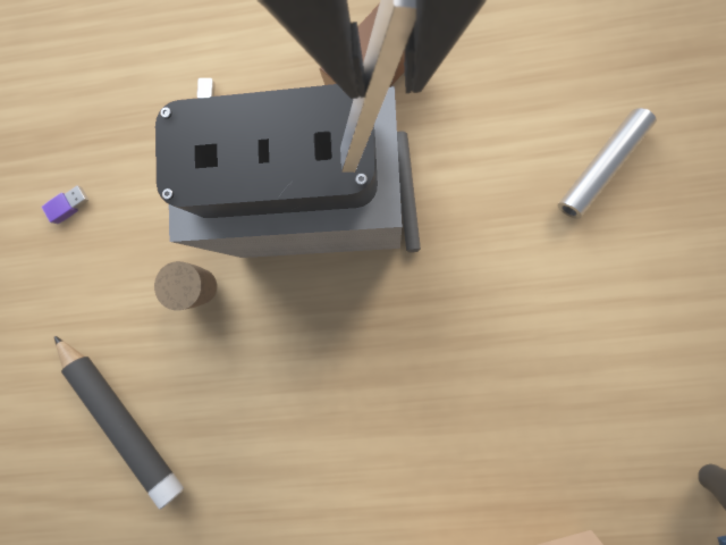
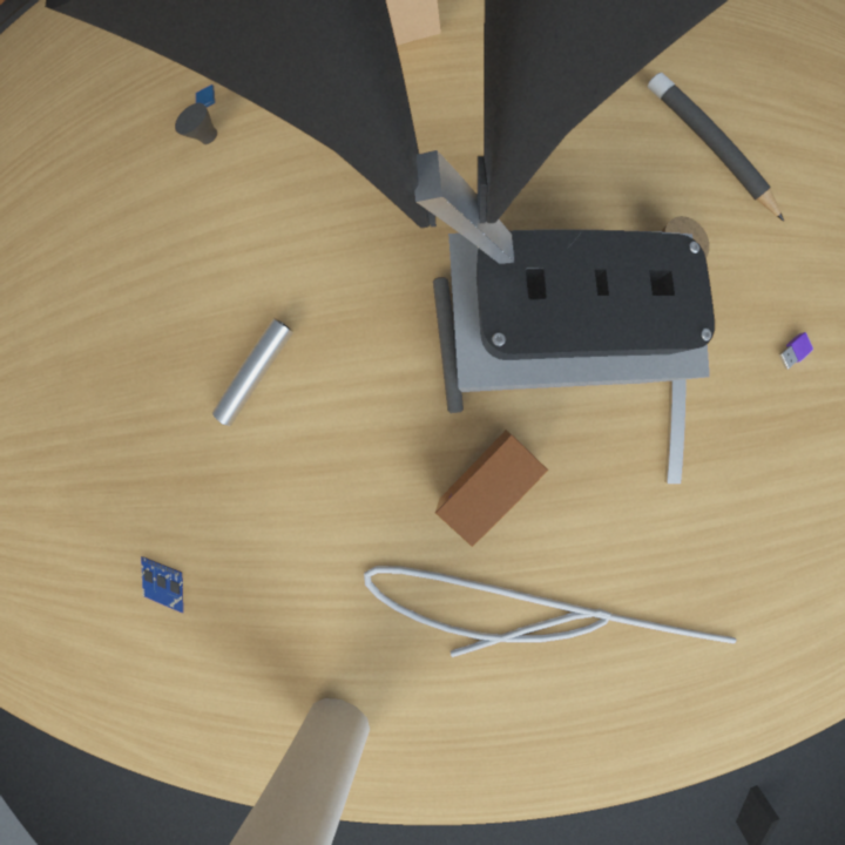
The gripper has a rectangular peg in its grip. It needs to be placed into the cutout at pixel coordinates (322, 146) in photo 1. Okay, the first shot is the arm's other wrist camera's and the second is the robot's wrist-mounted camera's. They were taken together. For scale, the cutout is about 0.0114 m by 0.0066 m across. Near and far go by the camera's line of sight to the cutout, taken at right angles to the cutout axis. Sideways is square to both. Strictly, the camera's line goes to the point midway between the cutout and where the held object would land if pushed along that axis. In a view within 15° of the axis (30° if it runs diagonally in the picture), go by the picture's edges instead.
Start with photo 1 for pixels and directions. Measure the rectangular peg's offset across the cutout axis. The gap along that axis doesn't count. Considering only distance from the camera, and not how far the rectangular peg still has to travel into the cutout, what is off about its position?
It is too close to the camera
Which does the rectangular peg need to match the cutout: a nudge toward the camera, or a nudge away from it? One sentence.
It needs a nudge away from the camera.
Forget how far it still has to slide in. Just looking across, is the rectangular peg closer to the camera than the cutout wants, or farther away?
closer
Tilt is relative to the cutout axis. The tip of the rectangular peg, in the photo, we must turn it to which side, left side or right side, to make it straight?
right
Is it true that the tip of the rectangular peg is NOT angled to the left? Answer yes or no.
no
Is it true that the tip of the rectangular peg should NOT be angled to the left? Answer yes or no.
yes
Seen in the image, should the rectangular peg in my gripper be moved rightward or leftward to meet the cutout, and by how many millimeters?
Leftward, 6.8 mm
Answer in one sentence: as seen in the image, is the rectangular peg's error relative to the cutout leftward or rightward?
Its error is rightward.
